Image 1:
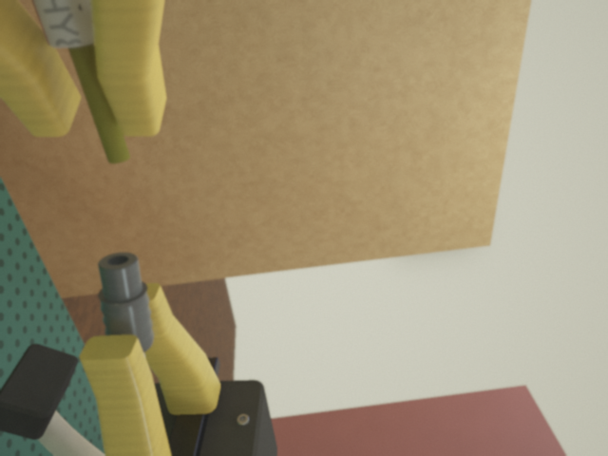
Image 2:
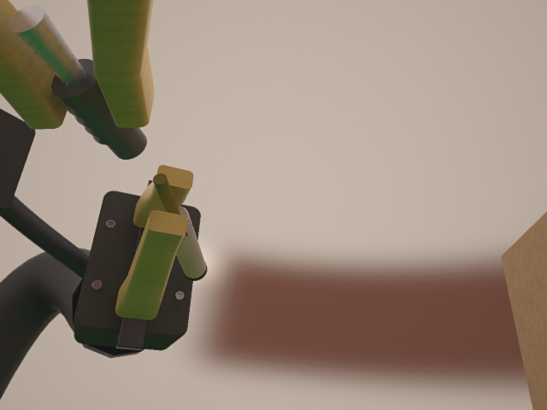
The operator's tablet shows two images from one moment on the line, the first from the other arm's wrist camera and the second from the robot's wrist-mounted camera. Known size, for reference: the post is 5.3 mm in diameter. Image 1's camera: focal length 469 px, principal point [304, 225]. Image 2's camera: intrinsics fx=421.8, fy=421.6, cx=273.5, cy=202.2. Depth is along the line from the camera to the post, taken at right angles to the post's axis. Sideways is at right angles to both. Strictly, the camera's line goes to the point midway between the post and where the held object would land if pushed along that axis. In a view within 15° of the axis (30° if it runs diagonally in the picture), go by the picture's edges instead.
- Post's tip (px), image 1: [119, 158]
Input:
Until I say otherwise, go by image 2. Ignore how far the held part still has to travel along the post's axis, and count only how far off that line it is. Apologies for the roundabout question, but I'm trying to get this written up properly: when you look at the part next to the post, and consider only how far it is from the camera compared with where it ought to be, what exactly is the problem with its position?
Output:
It's too close to the camera
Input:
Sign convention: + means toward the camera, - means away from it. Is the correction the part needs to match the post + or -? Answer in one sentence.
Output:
The correction is -.
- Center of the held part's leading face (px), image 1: [118, 260]
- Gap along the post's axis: 30 mm
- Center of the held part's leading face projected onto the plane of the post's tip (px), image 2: [155, 200]
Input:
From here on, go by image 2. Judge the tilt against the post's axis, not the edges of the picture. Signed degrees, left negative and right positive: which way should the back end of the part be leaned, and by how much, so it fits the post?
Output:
+11°
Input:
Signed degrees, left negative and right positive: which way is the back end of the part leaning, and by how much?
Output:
-11°
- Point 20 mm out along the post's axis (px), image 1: [142, 226]
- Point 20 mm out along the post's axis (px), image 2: [145, 143]
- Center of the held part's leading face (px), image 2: [130, 145]
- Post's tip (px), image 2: [159, 178]
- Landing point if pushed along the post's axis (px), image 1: [79, 162]
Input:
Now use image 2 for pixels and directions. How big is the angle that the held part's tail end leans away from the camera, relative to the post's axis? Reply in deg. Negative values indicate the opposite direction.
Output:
-1
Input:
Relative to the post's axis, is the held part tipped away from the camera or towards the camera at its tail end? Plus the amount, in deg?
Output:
1° towards
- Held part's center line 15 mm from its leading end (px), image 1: [125, 305]
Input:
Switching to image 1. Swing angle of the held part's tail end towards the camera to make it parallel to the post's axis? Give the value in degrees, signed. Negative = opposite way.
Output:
-5
